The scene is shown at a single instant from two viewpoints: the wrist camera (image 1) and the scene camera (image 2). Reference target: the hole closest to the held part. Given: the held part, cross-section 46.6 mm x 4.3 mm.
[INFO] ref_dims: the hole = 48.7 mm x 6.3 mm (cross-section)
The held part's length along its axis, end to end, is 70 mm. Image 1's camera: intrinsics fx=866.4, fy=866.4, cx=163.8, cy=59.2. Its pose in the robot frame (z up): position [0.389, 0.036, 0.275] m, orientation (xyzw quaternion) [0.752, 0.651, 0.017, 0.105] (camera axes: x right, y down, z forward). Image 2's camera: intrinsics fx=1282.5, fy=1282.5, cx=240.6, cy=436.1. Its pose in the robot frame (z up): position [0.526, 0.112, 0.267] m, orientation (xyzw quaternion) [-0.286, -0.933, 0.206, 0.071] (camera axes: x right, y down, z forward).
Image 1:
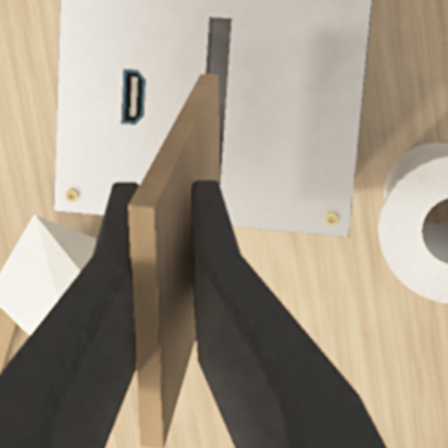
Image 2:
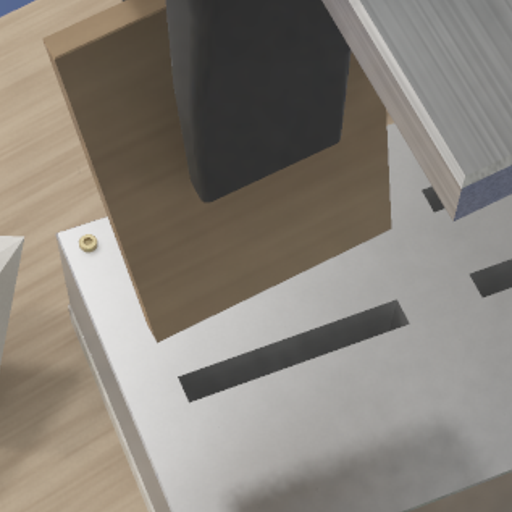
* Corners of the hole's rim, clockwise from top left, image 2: (177, 376), (396, 299), (410, 324), (189, 403)
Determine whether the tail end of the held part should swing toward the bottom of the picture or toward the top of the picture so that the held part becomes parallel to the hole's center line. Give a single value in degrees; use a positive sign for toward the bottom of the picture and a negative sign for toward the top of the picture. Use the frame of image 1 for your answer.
-7
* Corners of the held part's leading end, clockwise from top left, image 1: (200, 73), (218, 74), (221, 251), (204, 250)
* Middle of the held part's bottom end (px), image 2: (270, 277)
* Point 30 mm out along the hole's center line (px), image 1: (208, 131)
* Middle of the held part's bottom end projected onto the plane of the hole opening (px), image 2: (264, 367)
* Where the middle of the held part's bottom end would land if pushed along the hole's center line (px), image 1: (218, 129)
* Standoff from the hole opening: 33.8 mm
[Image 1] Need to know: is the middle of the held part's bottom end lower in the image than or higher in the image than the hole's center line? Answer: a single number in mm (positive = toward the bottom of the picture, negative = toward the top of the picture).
7.4
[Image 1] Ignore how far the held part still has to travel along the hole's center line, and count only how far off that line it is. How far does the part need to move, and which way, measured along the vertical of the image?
7.4 mm toward the top
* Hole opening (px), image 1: (214, 103)
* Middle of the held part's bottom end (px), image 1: (211, 165)
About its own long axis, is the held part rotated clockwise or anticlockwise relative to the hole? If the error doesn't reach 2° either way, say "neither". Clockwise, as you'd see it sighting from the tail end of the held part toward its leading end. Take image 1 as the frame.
Anticlockwise
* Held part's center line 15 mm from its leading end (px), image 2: (260, 226)
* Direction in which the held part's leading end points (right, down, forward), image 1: [0.21, -0.29, 0.94]
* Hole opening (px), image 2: (295, 350)
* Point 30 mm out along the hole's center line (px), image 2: (303, 269)
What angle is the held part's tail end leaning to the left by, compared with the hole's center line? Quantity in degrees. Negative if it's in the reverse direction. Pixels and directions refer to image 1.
6
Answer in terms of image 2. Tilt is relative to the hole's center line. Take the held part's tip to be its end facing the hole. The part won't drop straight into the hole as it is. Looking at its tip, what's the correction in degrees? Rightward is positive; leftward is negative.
-9°
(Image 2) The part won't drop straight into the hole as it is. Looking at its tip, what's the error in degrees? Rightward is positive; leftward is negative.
+9°
